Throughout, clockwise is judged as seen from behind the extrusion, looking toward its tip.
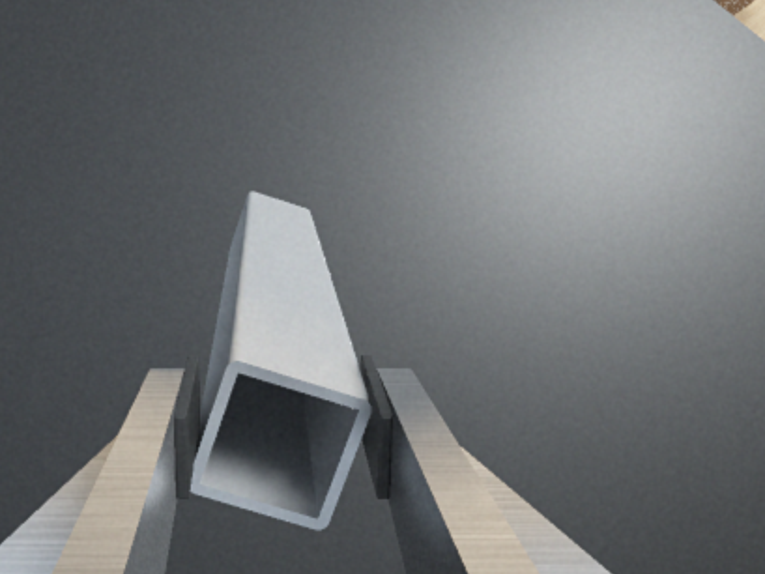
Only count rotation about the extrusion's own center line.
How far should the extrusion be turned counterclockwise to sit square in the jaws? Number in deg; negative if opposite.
+18
